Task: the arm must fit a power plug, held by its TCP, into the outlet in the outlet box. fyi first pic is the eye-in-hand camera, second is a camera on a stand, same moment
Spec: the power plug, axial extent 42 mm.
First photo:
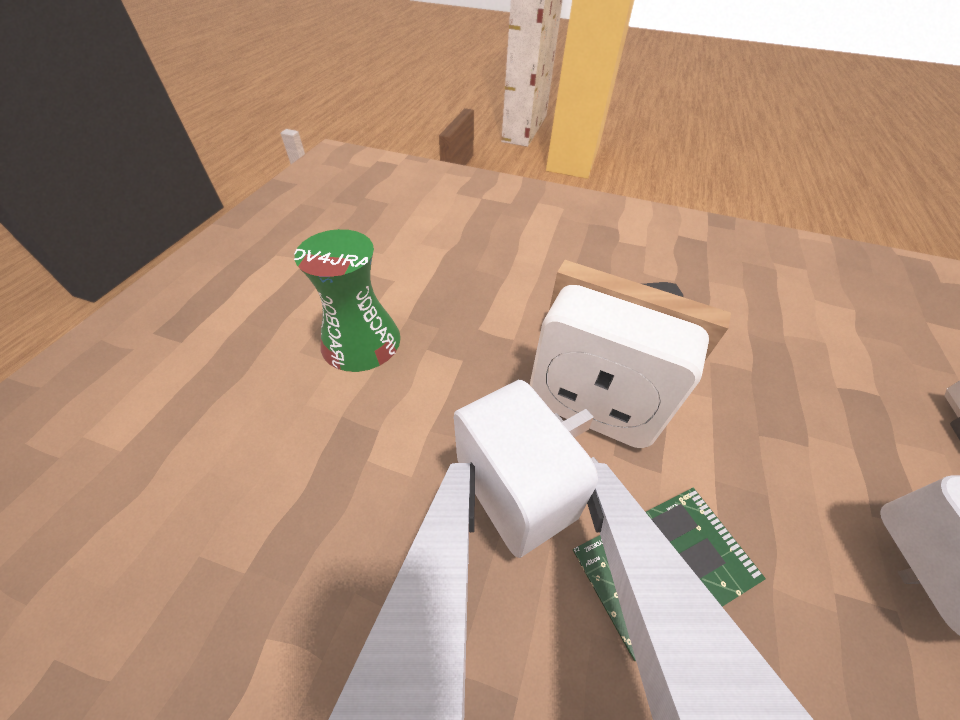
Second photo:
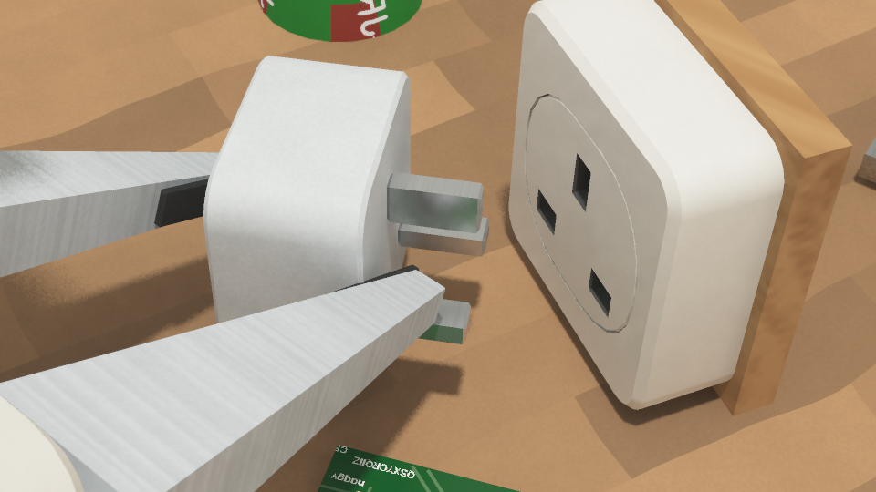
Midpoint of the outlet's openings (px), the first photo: (599, 391)
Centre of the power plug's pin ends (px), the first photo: (584, 429)
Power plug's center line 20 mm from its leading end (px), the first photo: (539, 455)
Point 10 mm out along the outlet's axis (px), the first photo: (591, 411)
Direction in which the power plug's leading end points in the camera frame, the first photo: [0.86, -0.39, 0.33]
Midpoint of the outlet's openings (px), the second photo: (577, 213)
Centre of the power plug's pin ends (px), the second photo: (479, 240)
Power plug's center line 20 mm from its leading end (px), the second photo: (366, 225)
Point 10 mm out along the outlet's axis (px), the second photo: (525, 228)
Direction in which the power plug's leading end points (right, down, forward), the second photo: [0.99, 0.13, -0.11]
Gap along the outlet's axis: 18.8 mm
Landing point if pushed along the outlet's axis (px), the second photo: (577, 213)
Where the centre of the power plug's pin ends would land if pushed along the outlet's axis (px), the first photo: (599, 391)
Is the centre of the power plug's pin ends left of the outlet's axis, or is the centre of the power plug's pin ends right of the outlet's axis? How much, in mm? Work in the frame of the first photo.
0.0 mm
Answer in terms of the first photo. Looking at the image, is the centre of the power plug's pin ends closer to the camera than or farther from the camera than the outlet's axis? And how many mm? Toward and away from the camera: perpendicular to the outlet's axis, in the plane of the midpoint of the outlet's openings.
0.0 mm
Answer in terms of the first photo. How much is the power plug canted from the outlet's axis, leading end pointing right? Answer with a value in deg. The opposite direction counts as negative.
32
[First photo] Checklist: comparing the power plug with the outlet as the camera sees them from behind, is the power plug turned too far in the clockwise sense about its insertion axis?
No
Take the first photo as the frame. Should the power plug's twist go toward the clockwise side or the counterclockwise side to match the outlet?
clockwise
